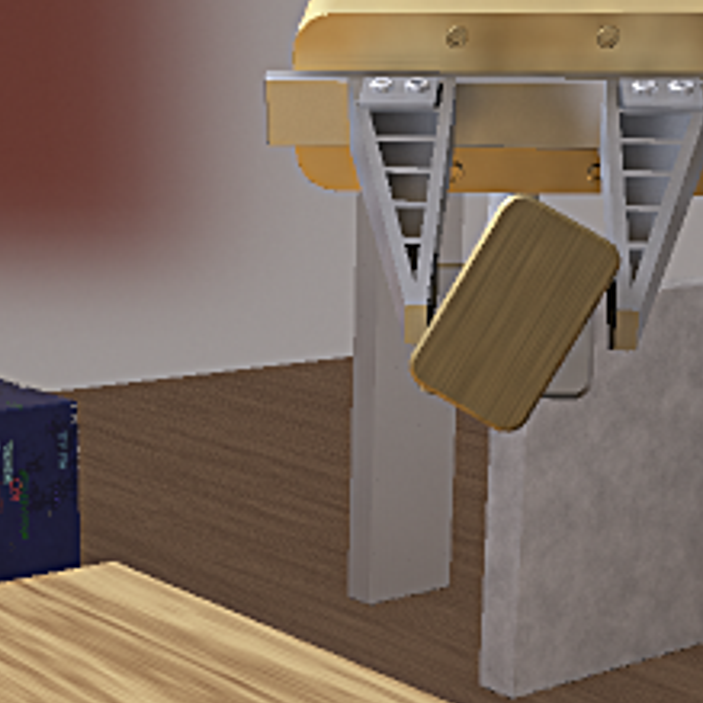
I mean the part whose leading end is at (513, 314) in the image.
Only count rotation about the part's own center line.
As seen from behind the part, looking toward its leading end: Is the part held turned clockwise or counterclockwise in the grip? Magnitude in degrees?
Counterclockwise, 29 degrees
